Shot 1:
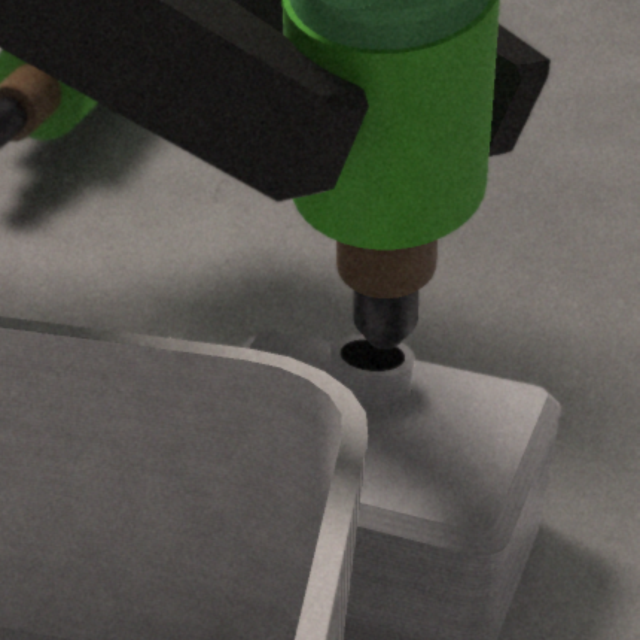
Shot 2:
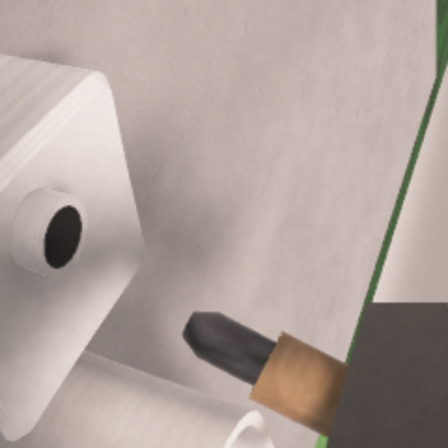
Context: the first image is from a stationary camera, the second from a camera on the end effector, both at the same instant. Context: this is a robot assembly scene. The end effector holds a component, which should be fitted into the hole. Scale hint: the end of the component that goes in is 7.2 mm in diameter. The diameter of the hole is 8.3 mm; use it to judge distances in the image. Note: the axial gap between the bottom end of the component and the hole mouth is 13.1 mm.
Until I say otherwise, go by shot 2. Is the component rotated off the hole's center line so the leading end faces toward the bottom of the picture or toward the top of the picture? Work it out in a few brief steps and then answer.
Leading end at (188, 323)
20 mm back along its center line: (312, 388)
If it were straight, that would be at (320, 363)
The difference has a component of 27.9 px toward the bottom of the picture
At about 7.16 px/mm, that's 27.9 / 7.16 = 3.9 mm
Its back end leans asin(3.9 / 20) = 11° that way, so its leading end points toward the top of the picture
Answer: up

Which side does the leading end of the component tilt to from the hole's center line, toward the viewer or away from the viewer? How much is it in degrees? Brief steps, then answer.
If it were straight, the component would be seen about 67° from end-on
It's seen about 84° from end-on
Its back end leans 84 - 67 = 17° away from the viewer, so its leading end points toward the viewer
Answer: toward, 17°

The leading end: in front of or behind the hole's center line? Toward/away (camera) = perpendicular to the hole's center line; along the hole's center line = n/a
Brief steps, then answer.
Shot 2: leading end at (188, 323), hole at (63, 237)
Shot 1: leading end at (385, 336), hole at (372, 355)
Let g be the gap along the axis, d the offset away from shot 2's camera, and s the offset downward in shot 2
s ≈ 5.9 mm
In shot 2 it looks 20.4 mm out along the axis: 0.83 g + 0.56 d - 0.02 s = 20.4
In shot 1 it looks 2.3 mm out along the axis: 0.87 g - 0.46 d - 0.19 s = 2.3
Solving: g = 13.1 mm, d = 17.3 mm
Answer: behind
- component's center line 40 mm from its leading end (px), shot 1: (388, 69)
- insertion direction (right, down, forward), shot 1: [0.03, 0.84, 0.54]
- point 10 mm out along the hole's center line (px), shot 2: (127, 257)
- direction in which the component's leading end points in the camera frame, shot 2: [-0.88, -0.47, -0.12]
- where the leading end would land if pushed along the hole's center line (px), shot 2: (111, 298)
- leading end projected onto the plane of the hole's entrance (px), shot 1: (373, 430)

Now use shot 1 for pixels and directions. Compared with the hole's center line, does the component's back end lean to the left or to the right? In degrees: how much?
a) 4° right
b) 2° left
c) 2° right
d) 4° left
d
